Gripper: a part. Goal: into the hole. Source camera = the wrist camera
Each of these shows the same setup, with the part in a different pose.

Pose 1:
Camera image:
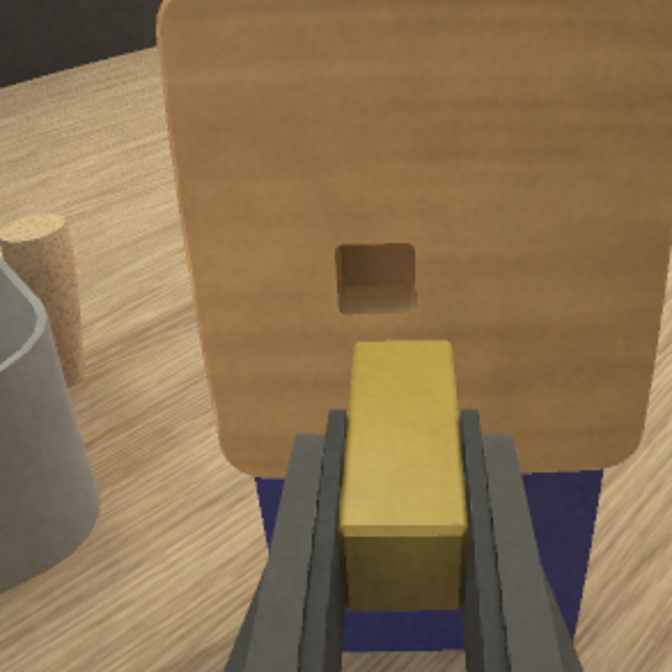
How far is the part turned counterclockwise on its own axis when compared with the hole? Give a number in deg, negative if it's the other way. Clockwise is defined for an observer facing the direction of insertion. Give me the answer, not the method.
-0.9
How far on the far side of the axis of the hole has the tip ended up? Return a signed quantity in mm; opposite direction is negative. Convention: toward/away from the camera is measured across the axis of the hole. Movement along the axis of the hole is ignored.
-0.2
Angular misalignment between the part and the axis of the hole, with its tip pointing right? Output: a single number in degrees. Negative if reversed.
0.0
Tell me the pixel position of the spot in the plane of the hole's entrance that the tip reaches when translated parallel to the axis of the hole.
(403, 279)
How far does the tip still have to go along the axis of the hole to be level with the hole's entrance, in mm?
21.7 mm

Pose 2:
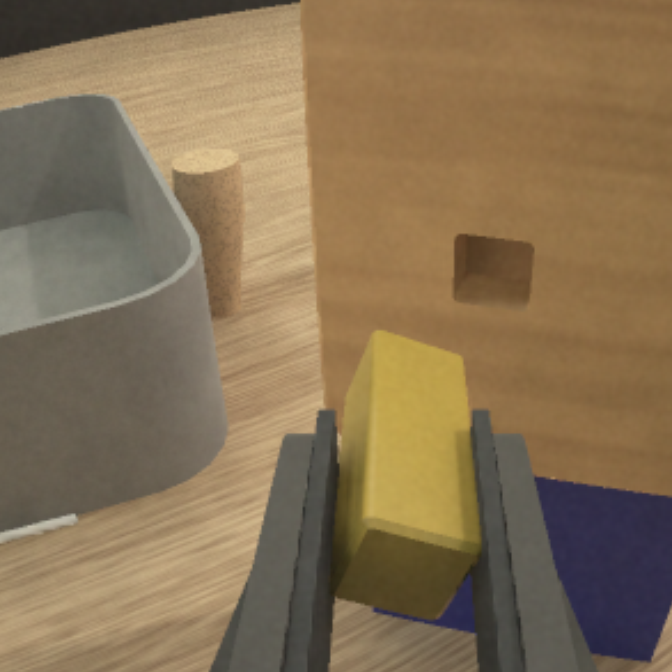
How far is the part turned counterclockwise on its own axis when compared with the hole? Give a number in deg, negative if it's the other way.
-20.9
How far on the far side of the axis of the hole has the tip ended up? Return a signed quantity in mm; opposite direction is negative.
+1.4
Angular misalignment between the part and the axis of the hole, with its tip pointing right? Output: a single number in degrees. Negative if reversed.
-14.4
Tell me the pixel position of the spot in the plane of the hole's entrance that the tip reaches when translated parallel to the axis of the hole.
(454, 268)
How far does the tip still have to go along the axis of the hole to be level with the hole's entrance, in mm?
23.3 mm
